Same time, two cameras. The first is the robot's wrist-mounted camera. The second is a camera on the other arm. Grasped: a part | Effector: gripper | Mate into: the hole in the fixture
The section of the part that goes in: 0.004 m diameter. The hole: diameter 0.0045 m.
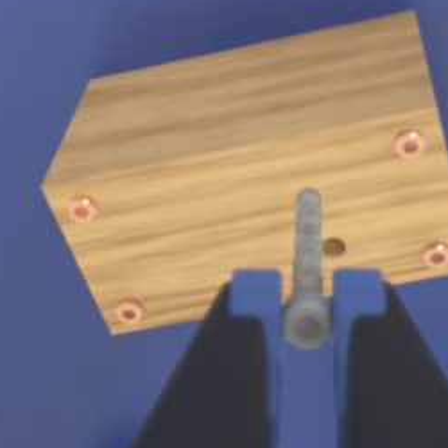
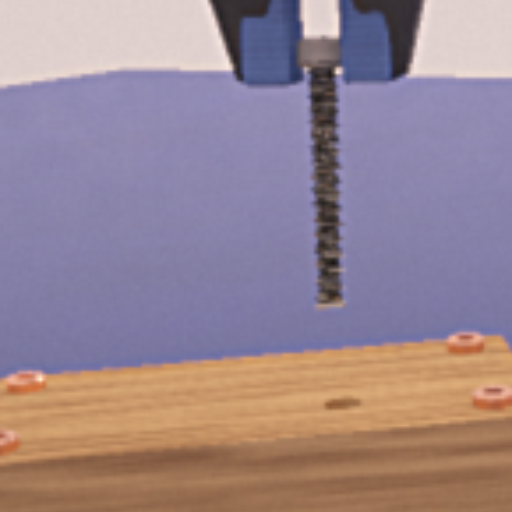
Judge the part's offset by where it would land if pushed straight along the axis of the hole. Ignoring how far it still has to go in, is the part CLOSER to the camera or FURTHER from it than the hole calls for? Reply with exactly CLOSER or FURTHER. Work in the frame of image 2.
FURTHER
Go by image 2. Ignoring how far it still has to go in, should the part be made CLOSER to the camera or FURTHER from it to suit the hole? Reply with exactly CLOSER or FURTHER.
CLOSER
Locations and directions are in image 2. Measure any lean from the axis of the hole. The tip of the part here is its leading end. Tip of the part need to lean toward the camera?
No
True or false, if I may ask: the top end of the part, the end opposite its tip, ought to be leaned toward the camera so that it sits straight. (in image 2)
True
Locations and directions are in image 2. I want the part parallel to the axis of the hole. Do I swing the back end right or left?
Left
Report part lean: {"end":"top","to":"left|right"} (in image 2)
{"end":"top","to":"right"}
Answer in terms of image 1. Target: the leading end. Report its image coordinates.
x=308, y=197
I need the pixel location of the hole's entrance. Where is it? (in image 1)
x=333, y=247
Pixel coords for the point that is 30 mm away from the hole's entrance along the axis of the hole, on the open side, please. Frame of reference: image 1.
x=336, y=401
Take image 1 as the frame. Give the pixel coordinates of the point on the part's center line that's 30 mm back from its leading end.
x=307, y=314
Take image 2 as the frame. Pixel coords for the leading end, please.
x=330, y=307
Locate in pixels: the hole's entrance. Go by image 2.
x=342, y=403
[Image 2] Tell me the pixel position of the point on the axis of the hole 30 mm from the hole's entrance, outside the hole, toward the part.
x=320, y=143
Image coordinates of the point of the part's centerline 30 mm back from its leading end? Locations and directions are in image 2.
x=322, y=62
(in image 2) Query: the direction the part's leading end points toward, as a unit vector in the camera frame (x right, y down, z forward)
[0.02, 0.99, 0.14]
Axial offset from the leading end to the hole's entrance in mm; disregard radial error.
7.3 mm
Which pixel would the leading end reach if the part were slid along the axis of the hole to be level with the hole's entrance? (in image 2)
x=335, y=363
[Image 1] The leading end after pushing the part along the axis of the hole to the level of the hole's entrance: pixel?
x=308, y=168
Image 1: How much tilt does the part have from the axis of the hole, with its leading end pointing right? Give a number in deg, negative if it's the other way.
0
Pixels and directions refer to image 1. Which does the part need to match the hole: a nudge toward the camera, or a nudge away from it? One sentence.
It needs a nudge away from the camera.
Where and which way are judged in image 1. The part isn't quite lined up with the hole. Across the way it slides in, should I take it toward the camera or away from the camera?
away
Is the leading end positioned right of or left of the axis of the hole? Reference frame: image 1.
Left
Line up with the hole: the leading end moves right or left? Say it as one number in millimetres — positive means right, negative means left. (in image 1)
3.9
